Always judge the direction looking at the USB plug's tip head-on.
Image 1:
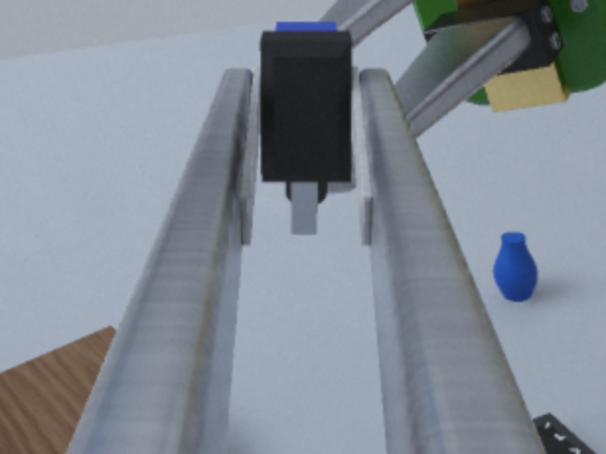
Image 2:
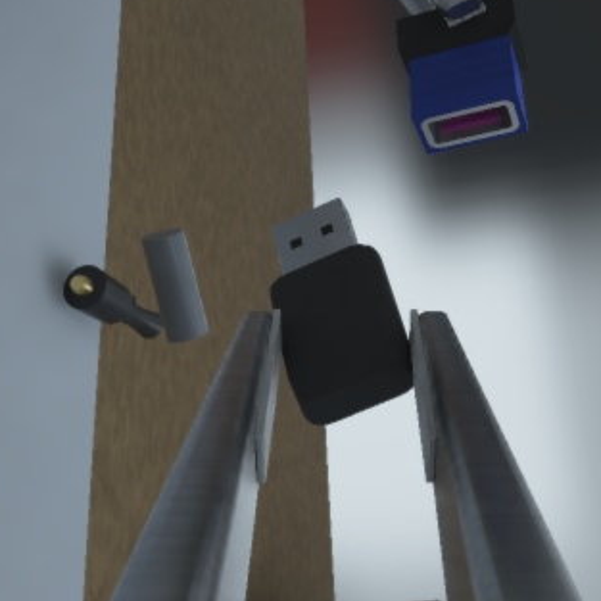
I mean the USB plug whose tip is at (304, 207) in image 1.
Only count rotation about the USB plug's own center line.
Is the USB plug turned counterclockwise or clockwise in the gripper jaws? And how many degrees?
Clockwise, 22°
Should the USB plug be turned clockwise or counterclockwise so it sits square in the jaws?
Counterclockwise
